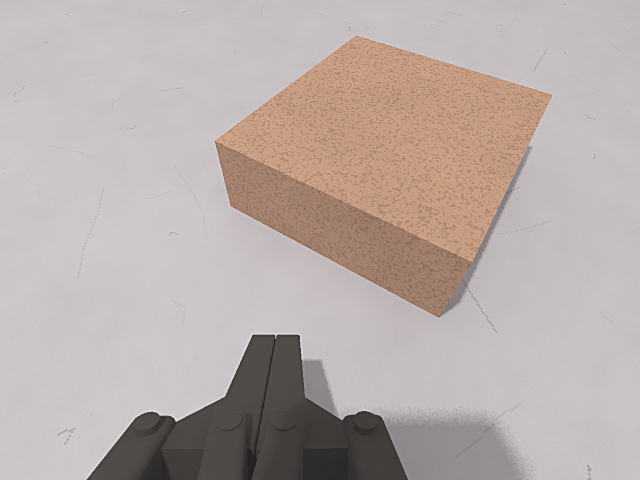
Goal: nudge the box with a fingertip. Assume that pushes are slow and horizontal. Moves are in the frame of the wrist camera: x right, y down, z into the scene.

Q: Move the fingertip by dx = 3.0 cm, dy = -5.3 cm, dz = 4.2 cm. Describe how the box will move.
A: It slides along with almost no turn.
